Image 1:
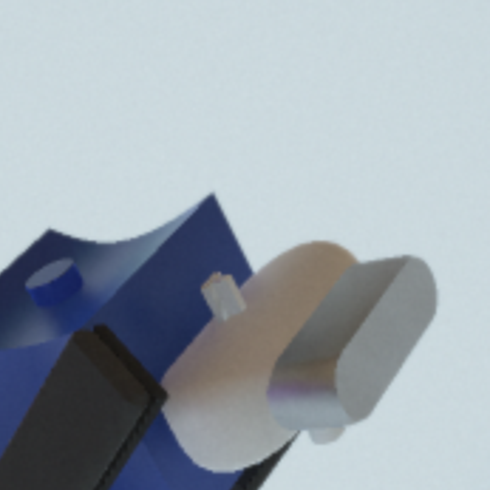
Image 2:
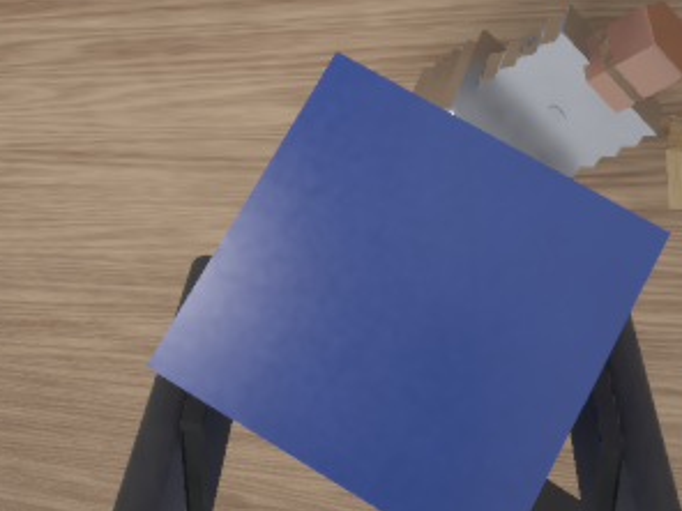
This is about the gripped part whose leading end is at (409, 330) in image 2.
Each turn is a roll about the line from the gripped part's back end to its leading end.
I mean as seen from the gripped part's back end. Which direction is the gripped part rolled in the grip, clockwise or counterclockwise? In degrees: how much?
clockwise, 28°
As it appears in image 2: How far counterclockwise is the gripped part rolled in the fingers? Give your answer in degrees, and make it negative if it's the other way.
-28
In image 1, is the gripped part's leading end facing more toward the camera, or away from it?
toward
